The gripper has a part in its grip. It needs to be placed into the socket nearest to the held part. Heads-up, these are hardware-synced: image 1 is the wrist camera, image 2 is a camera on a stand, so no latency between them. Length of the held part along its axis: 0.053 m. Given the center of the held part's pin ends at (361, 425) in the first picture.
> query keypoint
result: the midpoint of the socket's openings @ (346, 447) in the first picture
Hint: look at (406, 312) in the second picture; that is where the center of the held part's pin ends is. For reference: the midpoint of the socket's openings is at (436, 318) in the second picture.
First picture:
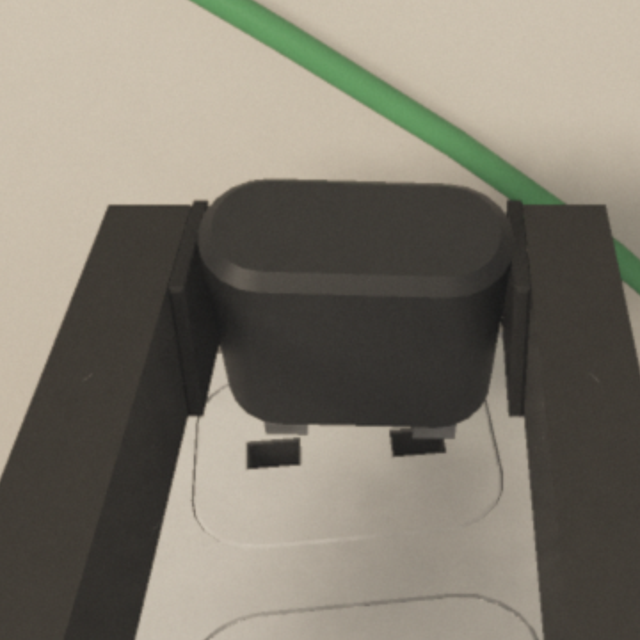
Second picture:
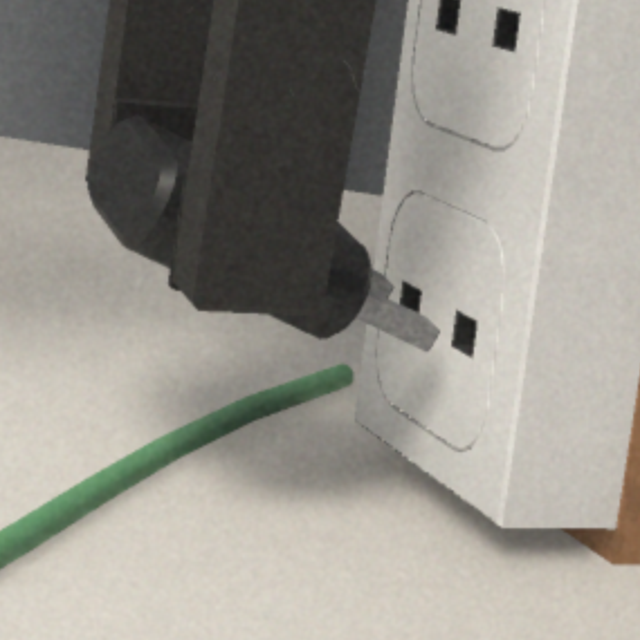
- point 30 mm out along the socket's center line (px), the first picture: (336, 291)
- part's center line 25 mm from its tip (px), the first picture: (359, 346)
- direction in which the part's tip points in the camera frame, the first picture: [-0.04, 0.55, 0.83]
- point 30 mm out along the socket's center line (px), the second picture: (261, 310)
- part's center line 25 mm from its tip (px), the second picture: (277, 250)
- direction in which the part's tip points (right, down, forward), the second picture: [0.82, 0.38, 0.44]
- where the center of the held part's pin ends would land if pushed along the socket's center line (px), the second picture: (430, 314)
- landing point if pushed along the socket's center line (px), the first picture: (362, 446)
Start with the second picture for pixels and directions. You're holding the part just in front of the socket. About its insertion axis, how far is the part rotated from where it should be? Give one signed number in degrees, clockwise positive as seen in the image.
+7°
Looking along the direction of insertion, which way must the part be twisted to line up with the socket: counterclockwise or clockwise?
counterclockwise
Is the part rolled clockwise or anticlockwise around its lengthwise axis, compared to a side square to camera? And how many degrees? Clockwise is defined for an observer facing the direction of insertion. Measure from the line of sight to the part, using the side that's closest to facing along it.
9° clockwise
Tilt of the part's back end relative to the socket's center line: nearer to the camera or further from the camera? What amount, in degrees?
5° nearer
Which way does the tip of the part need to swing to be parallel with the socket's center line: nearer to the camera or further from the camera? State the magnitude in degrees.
5° nearer
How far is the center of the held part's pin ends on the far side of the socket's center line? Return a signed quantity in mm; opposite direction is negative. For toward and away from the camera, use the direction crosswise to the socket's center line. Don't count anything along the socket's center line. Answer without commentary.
+2.4
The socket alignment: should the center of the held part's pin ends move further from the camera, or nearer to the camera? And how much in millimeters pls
2.4 mm nearer
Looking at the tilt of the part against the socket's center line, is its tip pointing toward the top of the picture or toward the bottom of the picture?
down
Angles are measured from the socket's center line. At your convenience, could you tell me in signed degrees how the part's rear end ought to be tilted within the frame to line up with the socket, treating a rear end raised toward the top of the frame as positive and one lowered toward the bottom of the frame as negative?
-21°
